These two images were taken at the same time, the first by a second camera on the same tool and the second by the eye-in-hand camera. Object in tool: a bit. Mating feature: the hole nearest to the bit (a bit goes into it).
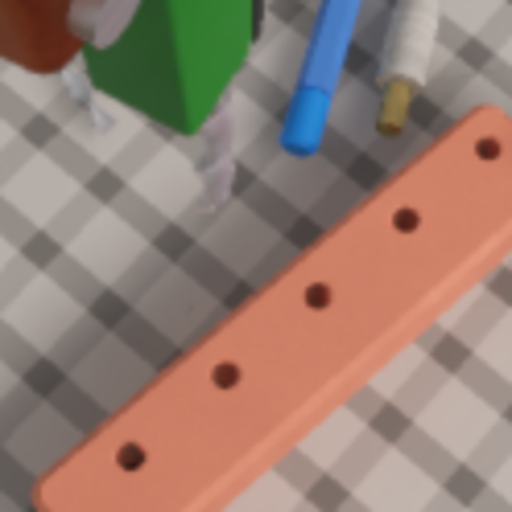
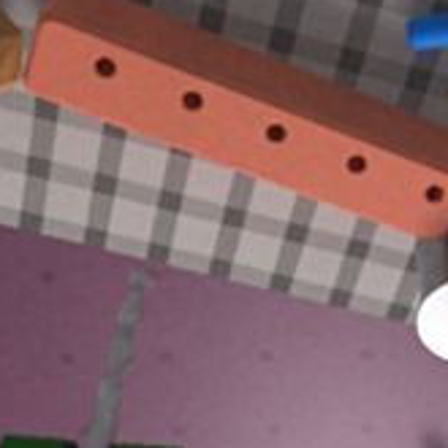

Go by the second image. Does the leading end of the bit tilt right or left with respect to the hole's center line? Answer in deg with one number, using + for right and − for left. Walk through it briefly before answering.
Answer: Leading end at (142, 276)
30 mm back along its center line: (114, 382)
If it were straight, that would be at (114, 382)
The difference has a component of 0.6 px right
At about 6.4 px/mm, that's 0.6 / 6.4 = 0.1 mm
Its tail end leans asin(0.1 / 30) = 0° that way
Answer: 0
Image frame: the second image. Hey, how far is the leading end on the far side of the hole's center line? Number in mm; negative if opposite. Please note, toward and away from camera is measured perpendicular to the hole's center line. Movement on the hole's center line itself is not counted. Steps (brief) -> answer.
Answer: The second image: leading end at (142, 276), hole at (192, 101)
The first image: leading end at (213, 199), hole at (224, 374)
Let g be the gap along the axis, d the offset away from the second image's camera, and s the offset to the right in the second image
s ≈ -0.3 mm
In the second image it looks 32.5 mm out along the axis: 0.45 g + 0.89 d = 32.5
In the first image it looks 19.8 mm out along the axis: 0.25 g - 0.66 d + 0.7 s = 19.8
Solving: g = 75.6 mm, d = -1.7 mm
Answer: -1.7
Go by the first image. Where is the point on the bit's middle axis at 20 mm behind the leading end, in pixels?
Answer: (213, 123)
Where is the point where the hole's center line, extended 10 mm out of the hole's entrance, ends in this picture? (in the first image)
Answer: (225, 358)
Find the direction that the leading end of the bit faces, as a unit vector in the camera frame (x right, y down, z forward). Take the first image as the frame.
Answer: [-0.03, 0.28, 0.96]
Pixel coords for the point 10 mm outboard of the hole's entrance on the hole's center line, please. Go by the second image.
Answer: (186, 120)
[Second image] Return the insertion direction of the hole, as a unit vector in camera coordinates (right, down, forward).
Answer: [0.00, -0.63, 0.78]
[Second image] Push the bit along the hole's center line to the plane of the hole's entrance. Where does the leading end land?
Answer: (192, 94)
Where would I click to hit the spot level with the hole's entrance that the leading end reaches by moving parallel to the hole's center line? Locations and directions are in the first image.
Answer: (216, 369)
